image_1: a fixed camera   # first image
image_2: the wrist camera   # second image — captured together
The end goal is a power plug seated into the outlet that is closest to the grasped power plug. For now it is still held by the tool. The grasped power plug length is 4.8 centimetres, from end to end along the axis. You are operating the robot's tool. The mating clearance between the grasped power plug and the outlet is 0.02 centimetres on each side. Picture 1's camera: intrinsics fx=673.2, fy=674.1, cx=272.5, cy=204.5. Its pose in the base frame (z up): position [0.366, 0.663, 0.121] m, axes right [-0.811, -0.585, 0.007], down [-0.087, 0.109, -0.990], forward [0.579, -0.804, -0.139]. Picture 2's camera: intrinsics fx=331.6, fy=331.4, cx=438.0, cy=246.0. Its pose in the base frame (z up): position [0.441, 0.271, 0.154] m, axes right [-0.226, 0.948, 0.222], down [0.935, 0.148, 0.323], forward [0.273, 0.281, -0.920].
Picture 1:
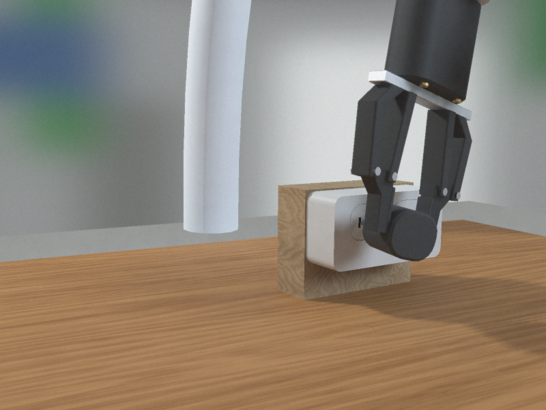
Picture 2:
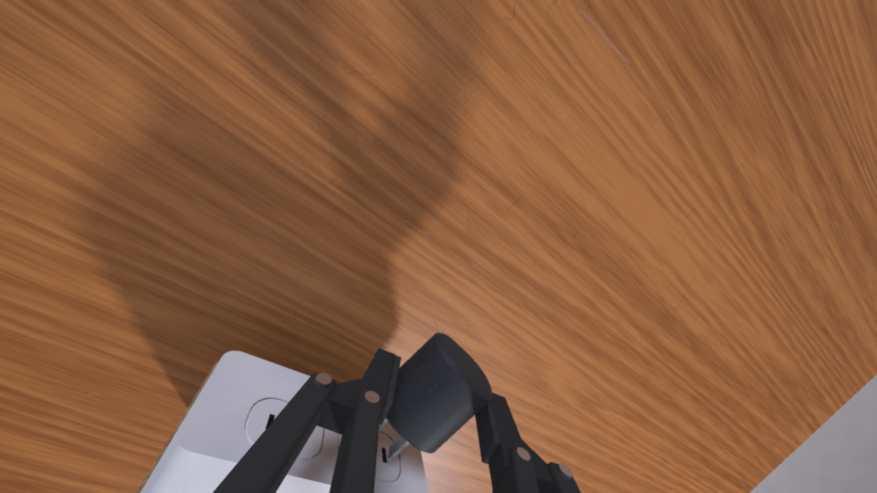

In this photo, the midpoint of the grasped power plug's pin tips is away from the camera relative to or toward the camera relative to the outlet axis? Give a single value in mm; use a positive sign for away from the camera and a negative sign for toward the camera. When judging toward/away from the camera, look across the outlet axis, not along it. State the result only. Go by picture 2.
-0.2
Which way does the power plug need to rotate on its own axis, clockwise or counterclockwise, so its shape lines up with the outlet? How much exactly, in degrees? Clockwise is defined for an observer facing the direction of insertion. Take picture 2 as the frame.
counterclockwise, 13.8°
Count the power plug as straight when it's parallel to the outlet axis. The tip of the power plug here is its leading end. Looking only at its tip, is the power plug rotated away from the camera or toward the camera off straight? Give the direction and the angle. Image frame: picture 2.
Toward the camera, 7.4°
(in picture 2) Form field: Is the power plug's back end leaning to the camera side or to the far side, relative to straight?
The back end leans 7.4° to the far side.
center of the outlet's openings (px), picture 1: (367, 221)
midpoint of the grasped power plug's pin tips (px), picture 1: (371, 221)
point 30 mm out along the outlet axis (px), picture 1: (401, 229)
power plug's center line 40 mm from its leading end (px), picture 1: (406, 233)
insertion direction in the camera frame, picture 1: [-0.54, -0.12, 0.83]
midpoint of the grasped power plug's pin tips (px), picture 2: (378, 444)
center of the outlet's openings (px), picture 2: (370, 451)
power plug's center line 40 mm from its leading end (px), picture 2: (450, 376)
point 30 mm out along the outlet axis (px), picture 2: (411, 394)
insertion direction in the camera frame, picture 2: [-0.56, 0.82, 0.15]
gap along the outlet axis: 4.5 mm
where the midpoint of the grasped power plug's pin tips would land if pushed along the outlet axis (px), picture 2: (371, 453)
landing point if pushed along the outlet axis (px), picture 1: (366, 220)
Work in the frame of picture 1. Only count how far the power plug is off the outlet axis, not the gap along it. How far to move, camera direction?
0.8 mm away from the camera.
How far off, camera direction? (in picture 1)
0.8 mm too close to the camera.
